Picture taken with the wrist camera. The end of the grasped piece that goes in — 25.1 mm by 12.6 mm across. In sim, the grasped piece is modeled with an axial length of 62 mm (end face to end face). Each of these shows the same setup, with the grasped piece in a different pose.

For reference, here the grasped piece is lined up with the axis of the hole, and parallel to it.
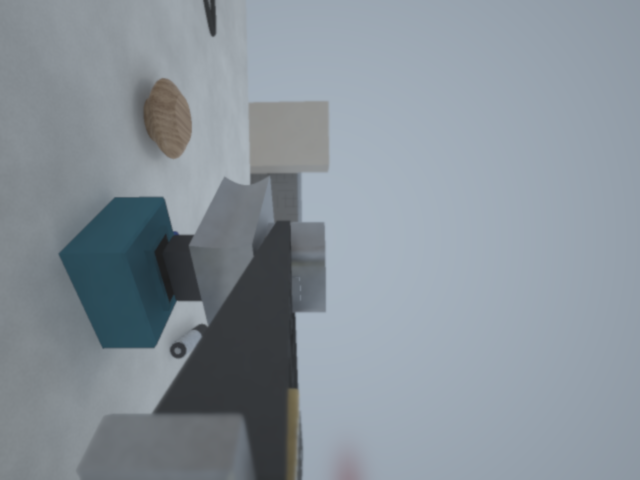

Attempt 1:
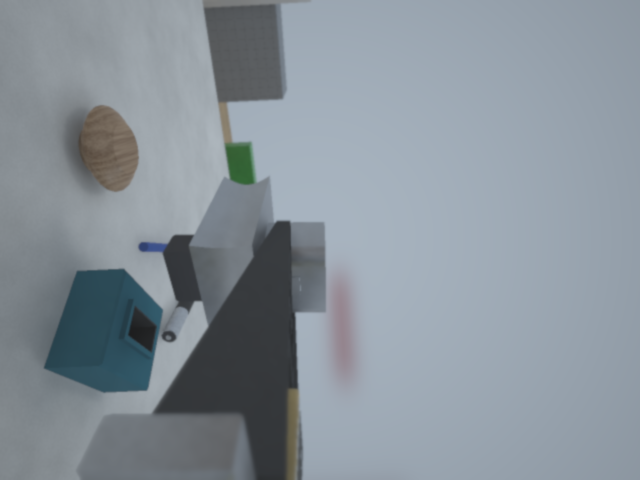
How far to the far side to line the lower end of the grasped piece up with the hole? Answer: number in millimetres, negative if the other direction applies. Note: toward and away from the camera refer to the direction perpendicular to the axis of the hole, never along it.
+22.4
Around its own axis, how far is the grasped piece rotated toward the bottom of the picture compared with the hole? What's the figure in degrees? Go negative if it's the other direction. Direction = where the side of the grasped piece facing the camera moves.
-24
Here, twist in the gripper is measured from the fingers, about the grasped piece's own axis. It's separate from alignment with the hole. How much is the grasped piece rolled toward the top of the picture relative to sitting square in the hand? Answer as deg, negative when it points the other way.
0
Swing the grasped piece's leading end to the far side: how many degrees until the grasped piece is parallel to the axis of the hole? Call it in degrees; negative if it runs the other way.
0
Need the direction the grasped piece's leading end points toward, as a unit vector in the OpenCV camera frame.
[-1.00, 0.01, 0.02]
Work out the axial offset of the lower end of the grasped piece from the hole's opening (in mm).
22.3 mm

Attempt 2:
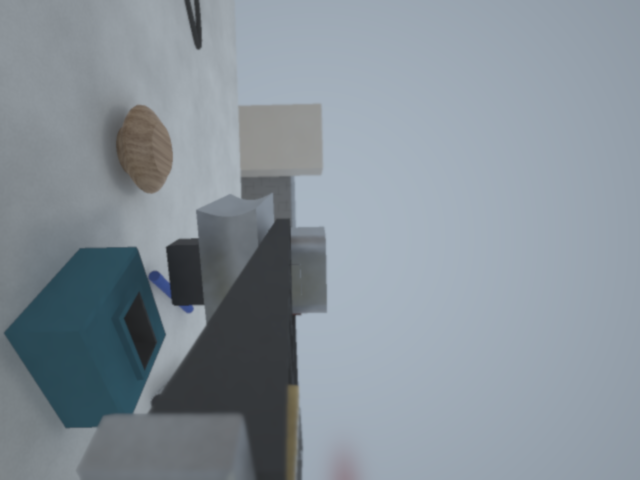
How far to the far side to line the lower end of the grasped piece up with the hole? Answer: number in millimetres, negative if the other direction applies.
-17.5
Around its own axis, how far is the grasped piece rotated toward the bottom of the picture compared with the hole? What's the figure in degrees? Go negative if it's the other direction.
-20
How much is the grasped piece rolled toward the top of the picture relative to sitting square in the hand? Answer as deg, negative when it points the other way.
+20
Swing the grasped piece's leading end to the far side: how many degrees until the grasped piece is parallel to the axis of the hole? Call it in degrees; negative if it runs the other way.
0
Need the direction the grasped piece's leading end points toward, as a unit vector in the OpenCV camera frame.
[-1.00, 0.02, 0.00]
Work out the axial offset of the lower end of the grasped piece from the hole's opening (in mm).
4.3 mm

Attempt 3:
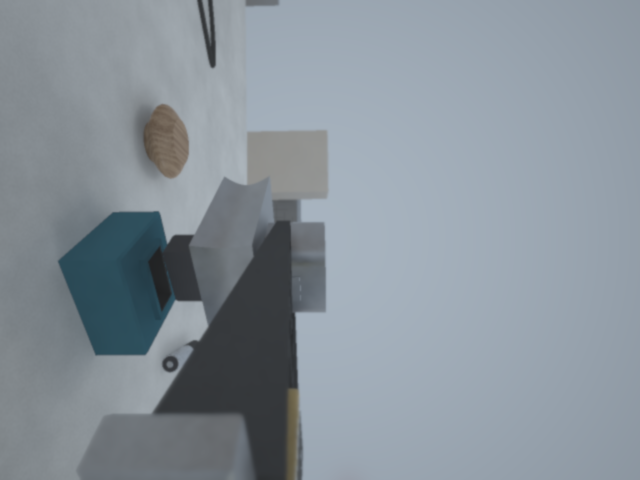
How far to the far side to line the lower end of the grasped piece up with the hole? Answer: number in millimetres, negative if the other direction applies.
+8.6
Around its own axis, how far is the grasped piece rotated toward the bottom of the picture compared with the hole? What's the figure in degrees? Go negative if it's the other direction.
+4
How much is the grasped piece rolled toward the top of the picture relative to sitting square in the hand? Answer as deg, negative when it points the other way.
0
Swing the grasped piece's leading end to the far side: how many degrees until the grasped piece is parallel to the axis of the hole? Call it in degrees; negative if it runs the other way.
0
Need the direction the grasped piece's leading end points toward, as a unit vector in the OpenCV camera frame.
[-1.00, 0.01, 0.02]
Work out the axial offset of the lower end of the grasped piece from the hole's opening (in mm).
8.9 mm
